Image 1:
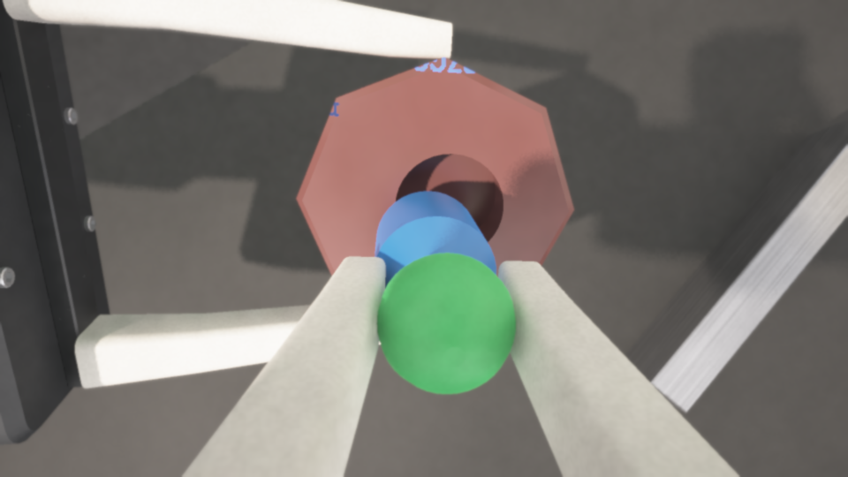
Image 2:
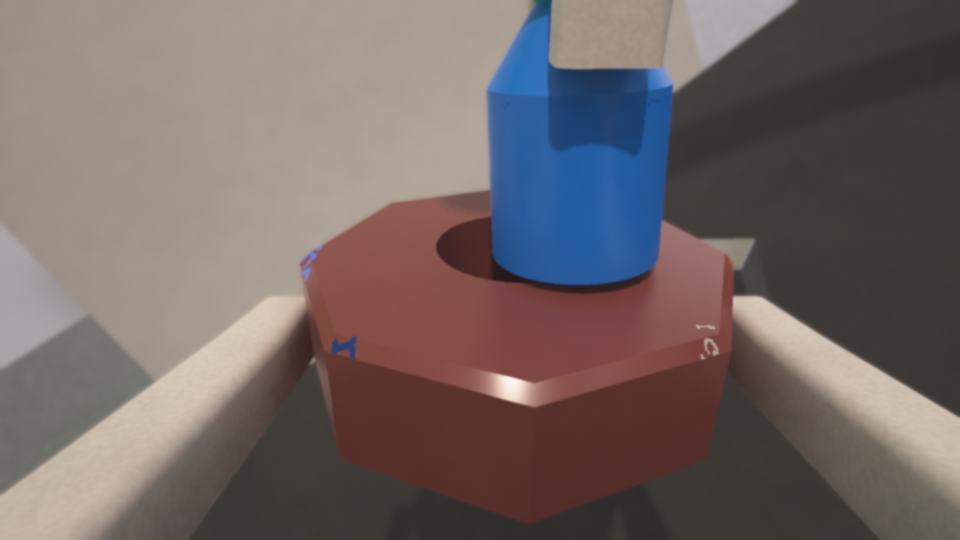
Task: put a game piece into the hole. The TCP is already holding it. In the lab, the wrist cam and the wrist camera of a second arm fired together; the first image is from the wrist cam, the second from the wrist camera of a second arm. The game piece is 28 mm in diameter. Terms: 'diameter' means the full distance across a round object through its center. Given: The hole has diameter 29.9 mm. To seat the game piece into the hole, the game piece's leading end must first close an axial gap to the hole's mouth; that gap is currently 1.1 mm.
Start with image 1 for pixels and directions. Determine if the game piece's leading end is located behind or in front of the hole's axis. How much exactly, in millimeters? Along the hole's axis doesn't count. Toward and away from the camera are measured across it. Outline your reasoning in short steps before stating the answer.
Image 1: leading end at (426, 240), hole at (449, 208)
Image 2: leading end at (573, 252), hole at (518, 244)
Let g be the gap along the axis, d the offset away from image 1's camera, and s the offset to the right in image 1
s ≈ -7.2 mm
In image 1 it looks 7.5 mm out along the axis: 0.28 g + 0.96 d + 0.09 s = 7.5
In image 2 it looks -1.1 mm out along the axis: 0.91 g + 0.09 d + 0.4 s = -1.1
Solving: g = 1.1 mm, d = 8.2 mm
Answer: behind, 8.2 mm
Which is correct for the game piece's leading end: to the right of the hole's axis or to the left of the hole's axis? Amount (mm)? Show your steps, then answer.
Leading end at (426, 240), hole at (449, 208)
Gap along the axis ≈ 1.1 mm
Pushed straight in, it lands at (426, 238)
Its miss has a component of 26.1 px to the left
Scale that way ≈ 3.6 px/mm
Offset = 26.1 / 3.6 = 7.2 mm
Answer: left, 7.2 mm
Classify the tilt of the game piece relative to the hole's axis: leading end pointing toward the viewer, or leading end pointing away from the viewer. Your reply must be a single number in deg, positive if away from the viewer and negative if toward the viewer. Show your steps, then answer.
If it were straight, the game piece would be seen about 20° from end-on
It's seen about 18° from end-on
Its back end leans 20 - 18 = 2° toward the viewer, so its leading end points away from the viewer
Answer: 2
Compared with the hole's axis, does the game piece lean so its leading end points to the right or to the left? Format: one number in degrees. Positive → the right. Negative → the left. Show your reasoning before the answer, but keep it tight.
Leading end at (426, 240)
50 mm back along its center line: (445, 320)
If it were straight, that would be at (430, 331)
The difference has a component of 16.4 px to the right
At about 5.45 px/mm, that's 16.4 / 5.45 = 3.0 mm
Its back end leans asin(3.0 / 50) = 3° that way, so its leading end points to the left
Answer: -3
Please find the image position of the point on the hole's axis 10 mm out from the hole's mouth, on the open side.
(451, 218)
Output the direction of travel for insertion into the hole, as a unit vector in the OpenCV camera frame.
[-0.01, -0.32, 0.95]
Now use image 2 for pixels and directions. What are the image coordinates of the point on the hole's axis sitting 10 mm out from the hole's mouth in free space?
(519, 192)
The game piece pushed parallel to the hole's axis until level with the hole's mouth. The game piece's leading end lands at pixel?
(573, 258)
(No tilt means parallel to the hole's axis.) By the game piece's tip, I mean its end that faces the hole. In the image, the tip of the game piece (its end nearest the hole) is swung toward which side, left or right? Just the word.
right
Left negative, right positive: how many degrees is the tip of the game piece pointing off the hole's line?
3°
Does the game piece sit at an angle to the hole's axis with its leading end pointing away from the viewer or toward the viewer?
toward
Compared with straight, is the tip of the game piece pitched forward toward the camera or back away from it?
The tip is pitched forward toward the camera.
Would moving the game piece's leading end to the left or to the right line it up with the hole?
left
